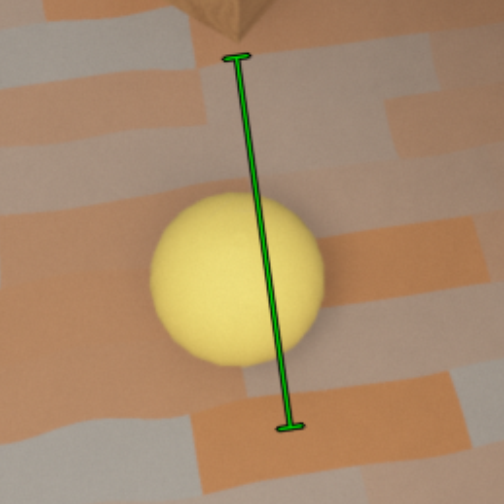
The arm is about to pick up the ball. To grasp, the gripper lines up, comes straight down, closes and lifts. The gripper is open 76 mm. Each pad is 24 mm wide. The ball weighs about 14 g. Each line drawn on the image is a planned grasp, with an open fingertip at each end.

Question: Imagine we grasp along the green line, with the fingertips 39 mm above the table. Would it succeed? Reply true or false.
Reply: false
